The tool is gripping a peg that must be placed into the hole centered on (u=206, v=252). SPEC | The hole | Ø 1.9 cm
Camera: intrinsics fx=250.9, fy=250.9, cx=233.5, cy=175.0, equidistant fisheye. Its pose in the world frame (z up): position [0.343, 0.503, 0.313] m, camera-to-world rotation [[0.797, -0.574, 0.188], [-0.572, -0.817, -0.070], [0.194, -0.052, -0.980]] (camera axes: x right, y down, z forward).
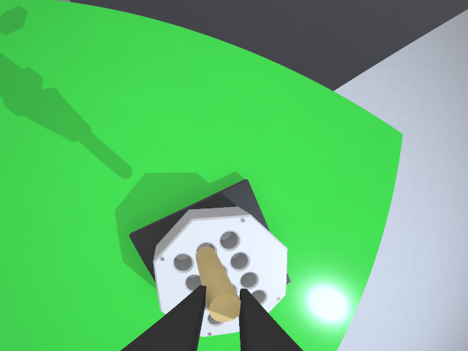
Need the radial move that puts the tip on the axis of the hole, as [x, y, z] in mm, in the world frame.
[-2.0, -12.1, -1.2]
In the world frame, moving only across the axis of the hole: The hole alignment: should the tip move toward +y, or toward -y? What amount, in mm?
12.1 mm -y
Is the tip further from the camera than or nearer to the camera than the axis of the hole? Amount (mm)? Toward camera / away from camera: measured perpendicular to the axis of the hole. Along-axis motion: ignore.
12.2 mm nearer
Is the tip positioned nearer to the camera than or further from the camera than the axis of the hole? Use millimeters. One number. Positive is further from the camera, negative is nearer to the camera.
-12.2
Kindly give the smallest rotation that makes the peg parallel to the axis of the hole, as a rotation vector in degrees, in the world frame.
[0, 0, 0]
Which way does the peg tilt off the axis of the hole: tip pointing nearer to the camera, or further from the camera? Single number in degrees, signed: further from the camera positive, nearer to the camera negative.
0
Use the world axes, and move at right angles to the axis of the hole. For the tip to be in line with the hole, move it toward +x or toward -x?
-x
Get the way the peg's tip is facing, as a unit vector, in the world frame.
[0.02, 0.09, -1.00]
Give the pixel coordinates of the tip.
(206, 256)
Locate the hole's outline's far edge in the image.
(209, 260)
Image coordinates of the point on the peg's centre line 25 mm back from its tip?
(210, 268)
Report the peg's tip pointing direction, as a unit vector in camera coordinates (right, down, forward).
[-0.23, -0.04, 0.97]
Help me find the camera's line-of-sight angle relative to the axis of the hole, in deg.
21
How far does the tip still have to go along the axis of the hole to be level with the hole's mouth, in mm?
Unclear at this size: roughly 36 to 63 mm. A closer look would help.
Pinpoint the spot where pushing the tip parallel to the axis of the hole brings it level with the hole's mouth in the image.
(200, 242)
